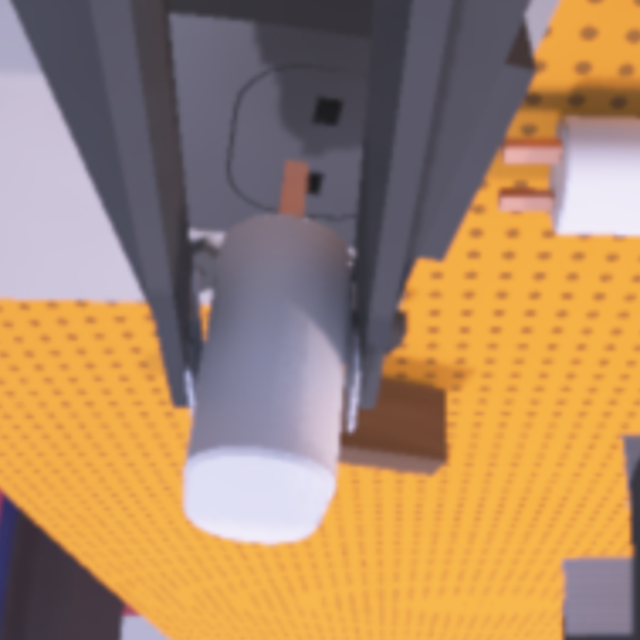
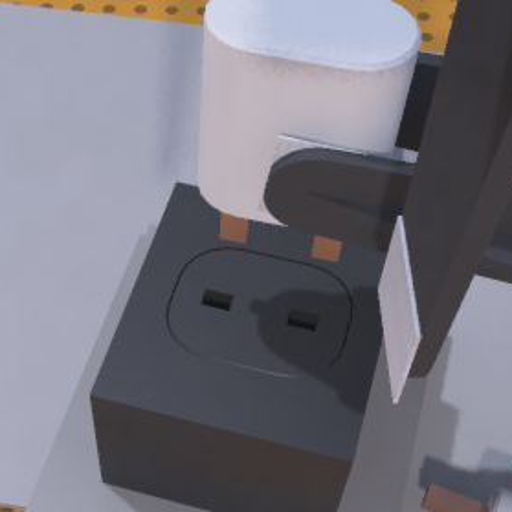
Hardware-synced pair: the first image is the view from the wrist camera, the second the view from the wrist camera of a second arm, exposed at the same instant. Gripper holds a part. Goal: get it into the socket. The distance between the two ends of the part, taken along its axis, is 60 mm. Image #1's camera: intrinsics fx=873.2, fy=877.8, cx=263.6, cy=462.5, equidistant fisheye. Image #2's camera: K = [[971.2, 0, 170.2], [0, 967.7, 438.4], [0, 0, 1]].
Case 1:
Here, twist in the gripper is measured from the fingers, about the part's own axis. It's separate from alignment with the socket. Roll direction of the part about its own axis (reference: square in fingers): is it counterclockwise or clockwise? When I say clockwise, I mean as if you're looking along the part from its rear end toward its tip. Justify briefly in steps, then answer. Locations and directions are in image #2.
Across its tip, its midline runs from (221, 233) to (338, 257)
Square in the fingers, that would run from (220, 238) to (339, 253)
So it's rolled about 6° clockwise
Final answer: Clockwise
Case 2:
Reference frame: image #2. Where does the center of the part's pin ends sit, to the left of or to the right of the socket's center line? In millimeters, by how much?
Right, 2.7 mm
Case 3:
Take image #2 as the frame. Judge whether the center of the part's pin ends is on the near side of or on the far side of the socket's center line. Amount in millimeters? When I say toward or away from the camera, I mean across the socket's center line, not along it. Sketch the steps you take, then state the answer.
Image #2: tip at (279, 245), socket at (259, 309)
Image #1: tip at (289, 209), socket at (318, 149)
Let g be the gap along the axis, d the offset away from image #2's camera, and s the offset to the right in image #2
s ≈ 2.7 mm
In image #2 it looks 15.5 mm out along the axis: 0.61 g + 0.79 d - 0.01 s = 15.5
In image #1 it looks -5.2 mm across the axis (right is positive): -1.0 d = -5.2
Solving: g = 18.7 mm, d = 5.2 mm
Final answer: Far side, 5.2 mm
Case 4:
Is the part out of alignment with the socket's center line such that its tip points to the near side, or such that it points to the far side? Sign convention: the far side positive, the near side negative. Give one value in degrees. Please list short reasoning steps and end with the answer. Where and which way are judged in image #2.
If it were straight, the part would be seen about 41° from end-on
It's seen about 44° from end-on
Its rear end leans 44 - 41 = 3° to the far side, so its tip points to the near side
Final answer: -3
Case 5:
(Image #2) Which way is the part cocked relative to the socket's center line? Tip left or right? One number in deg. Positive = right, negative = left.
0
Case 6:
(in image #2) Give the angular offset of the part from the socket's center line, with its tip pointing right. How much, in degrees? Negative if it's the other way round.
0
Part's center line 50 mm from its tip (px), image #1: (261, 449)
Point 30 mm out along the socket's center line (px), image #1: (314, 266)
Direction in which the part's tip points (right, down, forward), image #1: [0.10, -0.92, 0.39]
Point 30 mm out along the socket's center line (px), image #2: (269, 227)
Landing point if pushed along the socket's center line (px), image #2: (272, 294)
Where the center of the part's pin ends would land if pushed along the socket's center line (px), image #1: (293, 139)
